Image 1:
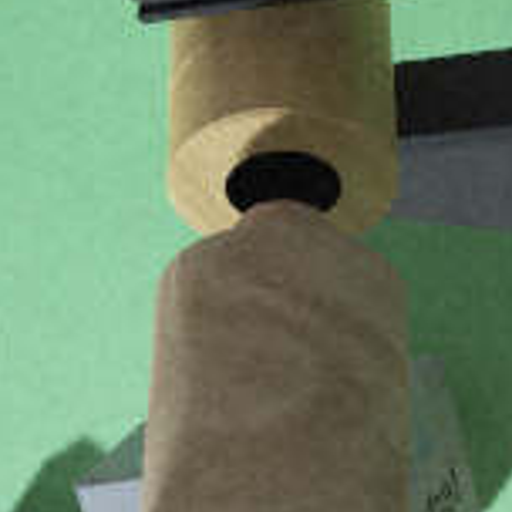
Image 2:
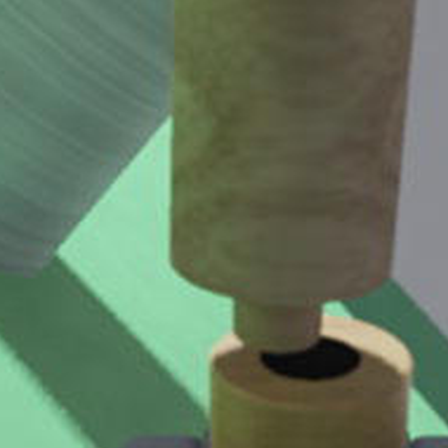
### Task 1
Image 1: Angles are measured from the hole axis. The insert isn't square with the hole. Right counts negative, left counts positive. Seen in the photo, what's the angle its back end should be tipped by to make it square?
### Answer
-2°

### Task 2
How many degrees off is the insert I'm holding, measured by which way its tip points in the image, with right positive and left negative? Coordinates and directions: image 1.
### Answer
2°

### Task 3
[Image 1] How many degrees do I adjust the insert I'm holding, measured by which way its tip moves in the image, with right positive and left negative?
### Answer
-2°

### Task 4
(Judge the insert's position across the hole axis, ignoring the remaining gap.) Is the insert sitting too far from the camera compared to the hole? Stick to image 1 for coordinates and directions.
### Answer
Yes

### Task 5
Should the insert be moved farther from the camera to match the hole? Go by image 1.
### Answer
No

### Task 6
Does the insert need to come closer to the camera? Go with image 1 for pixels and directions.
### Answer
Yes.
